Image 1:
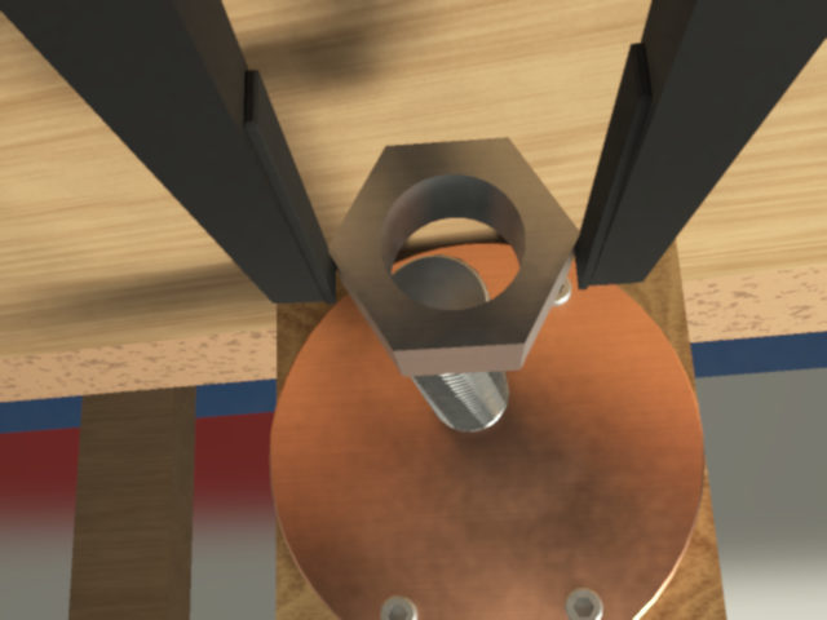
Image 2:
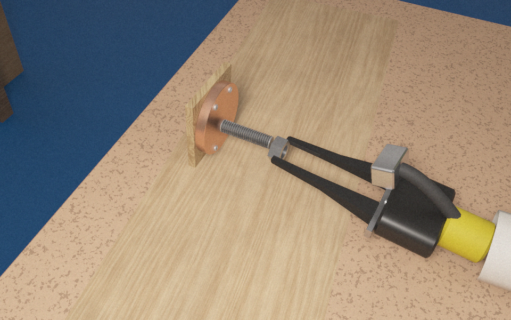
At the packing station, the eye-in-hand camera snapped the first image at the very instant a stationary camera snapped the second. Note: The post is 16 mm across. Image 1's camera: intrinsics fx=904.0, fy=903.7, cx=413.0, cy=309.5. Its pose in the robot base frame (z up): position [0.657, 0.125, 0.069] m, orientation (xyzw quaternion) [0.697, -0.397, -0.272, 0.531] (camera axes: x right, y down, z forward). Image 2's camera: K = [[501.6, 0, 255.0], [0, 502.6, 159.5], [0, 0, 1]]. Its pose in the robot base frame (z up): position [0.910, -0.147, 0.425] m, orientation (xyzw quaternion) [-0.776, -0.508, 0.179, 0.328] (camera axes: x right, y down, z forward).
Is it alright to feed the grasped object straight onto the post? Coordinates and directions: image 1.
Not yet. Swing the grasped object's back end 4 deg left, pivoting on its leading end. Move the grasped object 4.1 mm left and 1.3 mm towards the camera. Then push it straight on.

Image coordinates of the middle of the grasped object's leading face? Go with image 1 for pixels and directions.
(455, 278)

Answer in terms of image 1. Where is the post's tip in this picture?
(432, 307)

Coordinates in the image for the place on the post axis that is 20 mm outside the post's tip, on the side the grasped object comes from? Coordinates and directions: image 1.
(412, 257)

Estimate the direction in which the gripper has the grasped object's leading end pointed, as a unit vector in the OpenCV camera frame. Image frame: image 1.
[0.07, 0.29, 0.96]

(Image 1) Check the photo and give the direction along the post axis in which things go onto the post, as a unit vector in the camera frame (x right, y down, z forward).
[0.14, 0.28, 0.95]

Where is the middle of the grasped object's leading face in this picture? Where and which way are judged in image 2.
(273, 147)

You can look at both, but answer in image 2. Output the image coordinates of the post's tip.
(271, 142)

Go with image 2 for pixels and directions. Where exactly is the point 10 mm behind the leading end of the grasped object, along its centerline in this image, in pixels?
(281, 151)

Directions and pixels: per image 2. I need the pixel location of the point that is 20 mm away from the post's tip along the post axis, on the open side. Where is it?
(287, 148)

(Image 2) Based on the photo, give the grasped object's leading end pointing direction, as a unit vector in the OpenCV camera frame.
[-0.88, -0.38, 0.29]

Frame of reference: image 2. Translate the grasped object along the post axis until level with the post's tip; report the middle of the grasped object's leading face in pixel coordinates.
(269, 146)

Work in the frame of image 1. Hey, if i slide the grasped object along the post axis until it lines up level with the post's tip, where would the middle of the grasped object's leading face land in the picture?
(458, 288)
